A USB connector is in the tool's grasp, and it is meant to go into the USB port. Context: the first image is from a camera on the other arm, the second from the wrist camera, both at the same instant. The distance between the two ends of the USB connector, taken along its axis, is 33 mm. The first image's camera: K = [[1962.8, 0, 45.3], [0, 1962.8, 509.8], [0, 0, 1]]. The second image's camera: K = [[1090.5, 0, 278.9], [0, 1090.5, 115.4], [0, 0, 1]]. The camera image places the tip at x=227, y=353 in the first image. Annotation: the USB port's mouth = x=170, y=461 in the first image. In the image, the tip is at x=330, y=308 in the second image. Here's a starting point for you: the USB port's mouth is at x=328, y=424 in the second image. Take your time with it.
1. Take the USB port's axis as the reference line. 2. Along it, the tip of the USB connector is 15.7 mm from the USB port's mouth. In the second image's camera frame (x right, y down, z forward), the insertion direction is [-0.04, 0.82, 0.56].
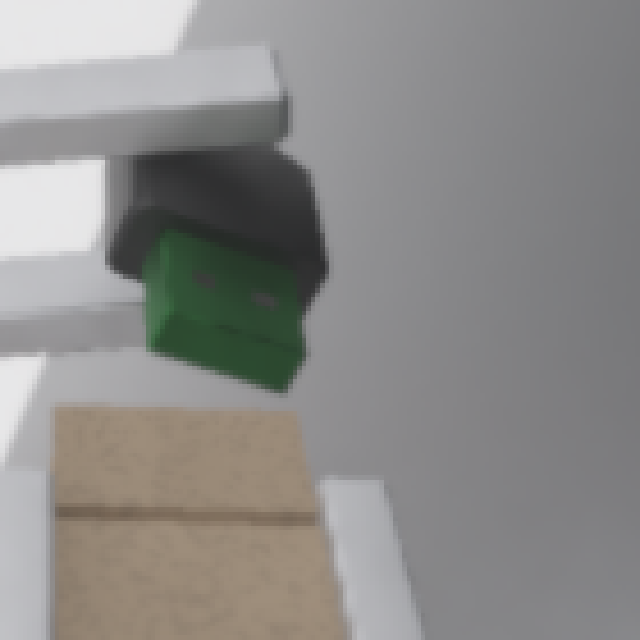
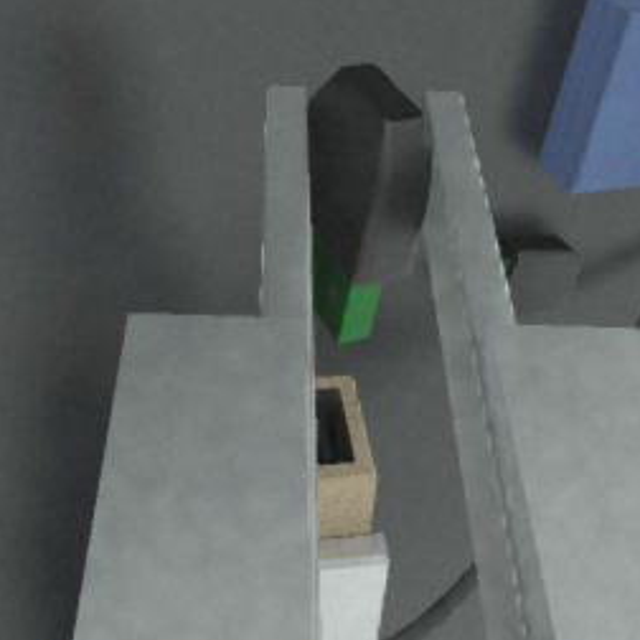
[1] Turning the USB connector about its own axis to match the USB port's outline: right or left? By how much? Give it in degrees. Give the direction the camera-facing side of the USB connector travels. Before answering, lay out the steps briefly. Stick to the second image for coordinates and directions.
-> Across its tip, its midline runs from x=315, y=312 to x=346, y=305
Matched to the USB port, that would run from x=313, y=308 to x=347, y=309
So it's rolled about 19° right
Answer: left, 19 degrees
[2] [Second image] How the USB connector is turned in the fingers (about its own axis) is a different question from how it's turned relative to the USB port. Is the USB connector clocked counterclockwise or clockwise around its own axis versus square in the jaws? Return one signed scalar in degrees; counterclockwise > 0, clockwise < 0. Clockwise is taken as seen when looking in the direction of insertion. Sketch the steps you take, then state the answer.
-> Across its tip, its midline runs from x=315, y=312 to x=346, y=305
Square in the fingers, that would run from x=313, y=306 to x=348, y=310
So it's rolled about 27° counterclockwise
Answer: +27
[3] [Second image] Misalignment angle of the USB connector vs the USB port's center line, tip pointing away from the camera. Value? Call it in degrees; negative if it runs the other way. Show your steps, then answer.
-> If it were straight, the USB connector would be seen about 46° from end-on
It's seen about 47° from end-on
Its tail end leans 47 - 46 = 1° away from the camera, so its tip points towards the camera
Answer: -1
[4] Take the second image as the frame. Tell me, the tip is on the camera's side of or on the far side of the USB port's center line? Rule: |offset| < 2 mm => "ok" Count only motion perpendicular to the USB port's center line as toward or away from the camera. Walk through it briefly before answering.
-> The second image: tip at x=330, y=308, USB port at x=328, y=424
The first image: tip at x=227, y=353, USB port at x=170, y=461
Let g be the gap along the axis, d the offset away from the second image's camera, and s the offset to the right in the second image
s ≈ -1.1 mm
In the second image it looks 14.1 mm out along the axis: 0.64 g + 0.77 d = 14.1
In the first image it looks 5.3 mm across the axis (right is positive): 1.0 d - 0.08 s = 5.3
Solving: g = 15.8 mm, d = 5.2 mm
Answer: far side
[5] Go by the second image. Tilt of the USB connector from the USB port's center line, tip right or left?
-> left
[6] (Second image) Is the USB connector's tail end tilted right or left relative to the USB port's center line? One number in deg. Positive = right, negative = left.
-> +6
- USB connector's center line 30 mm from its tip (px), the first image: x=205, y=158
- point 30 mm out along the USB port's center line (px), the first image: x=151, y=269
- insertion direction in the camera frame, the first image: [0.00, 0.56, -0.83]
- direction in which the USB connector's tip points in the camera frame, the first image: [0.00, 0.64, -0.76]
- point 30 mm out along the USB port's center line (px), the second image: x=344, y=251
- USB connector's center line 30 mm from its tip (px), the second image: x=375, y=112
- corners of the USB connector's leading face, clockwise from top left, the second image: x=293, y=281, x=324, y=274, x=369, y=337, x=337, y=346
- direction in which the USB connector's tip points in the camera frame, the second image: [-0.14, 0.82, 0.55]
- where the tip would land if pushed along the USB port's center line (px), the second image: x=323, y=393
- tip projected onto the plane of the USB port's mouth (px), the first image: x=244, y=462
